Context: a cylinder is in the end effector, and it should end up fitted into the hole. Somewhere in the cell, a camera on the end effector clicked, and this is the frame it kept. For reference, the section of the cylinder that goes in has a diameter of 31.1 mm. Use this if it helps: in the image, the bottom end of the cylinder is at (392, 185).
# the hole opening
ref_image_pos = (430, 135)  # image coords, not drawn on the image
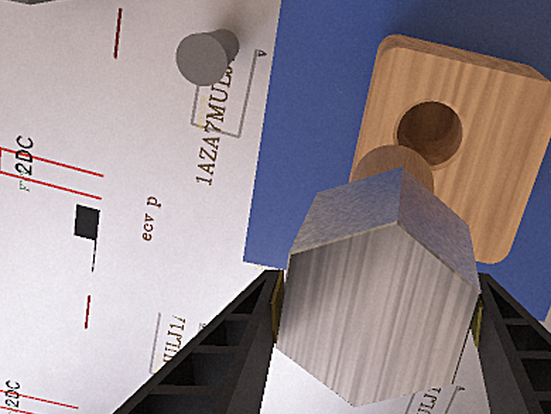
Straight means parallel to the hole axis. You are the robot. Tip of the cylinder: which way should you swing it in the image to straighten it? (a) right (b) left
b

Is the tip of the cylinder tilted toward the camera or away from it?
away

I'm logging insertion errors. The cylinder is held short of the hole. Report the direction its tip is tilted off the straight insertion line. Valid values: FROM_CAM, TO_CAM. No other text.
FROM_CAM

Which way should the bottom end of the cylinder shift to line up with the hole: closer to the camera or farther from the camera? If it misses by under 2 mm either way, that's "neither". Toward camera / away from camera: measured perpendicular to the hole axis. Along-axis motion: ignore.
Farther

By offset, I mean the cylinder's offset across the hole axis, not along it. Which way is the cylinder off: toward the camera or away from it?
Toward the camera, 4.4 mm.

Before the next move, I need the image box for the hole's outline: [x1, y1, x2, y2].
[397, 102, 463, 167]

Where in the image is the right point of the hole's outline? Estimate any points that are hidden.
(462, 129)

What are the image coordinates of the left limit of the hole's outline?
(397, 142)

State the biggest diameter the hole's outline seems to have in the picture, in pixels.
67

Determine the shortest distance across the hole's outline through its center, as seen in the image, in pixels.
64

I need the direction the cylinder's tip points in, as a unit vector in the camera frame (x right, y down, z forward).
[0.07, -0.42, 0.90]

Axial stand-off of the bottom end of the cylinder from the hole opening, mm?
72.2 mm

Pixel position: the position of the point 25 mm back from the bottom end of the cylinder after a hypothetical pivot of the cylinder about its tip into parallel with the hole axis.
(394, 209)

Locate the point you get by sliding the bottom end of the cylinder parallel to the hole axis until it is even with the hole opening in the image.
(388, 134)
